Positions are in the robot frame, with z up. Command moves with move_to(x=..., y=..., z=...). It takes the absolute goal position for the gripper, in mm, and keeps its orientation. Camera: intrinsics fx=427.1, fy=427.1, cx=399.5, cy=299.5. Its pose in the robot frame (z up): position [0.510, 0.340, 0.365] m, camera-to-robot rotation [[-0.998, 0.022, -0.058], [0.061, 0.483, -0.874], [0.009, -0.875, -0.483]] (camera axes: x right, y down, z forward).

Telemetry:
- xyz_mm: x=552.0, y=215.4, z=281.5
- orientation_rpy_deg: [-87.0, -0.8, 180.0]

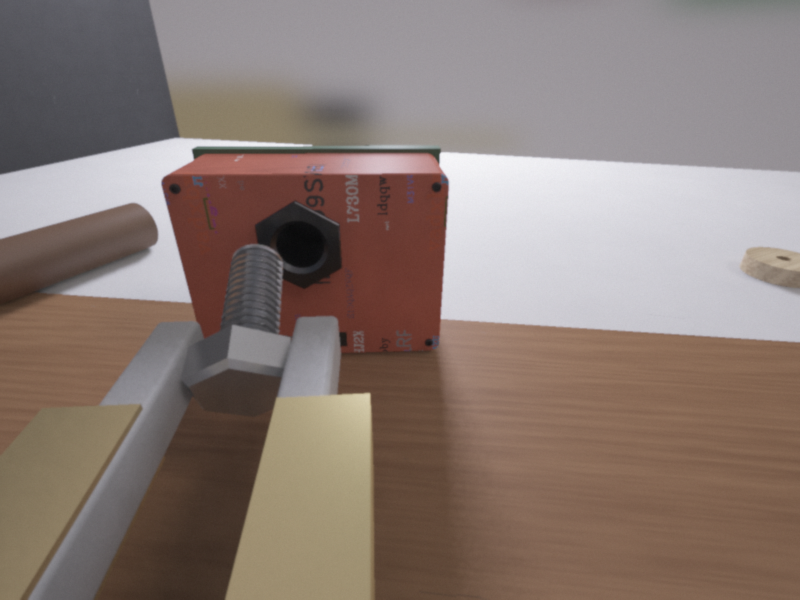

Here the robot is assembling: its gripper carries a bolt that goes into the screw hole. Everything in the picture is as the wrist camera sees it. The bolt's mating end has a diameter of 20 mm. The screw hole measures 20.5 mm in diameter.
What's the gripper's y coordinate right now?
215.4
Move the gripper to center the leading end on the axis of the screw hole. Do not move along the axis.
move_to(x=537.6, y=215.4, z=281.5)
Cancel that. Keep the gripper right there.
move_to(x=552.0, y=215.4, z=281.5)
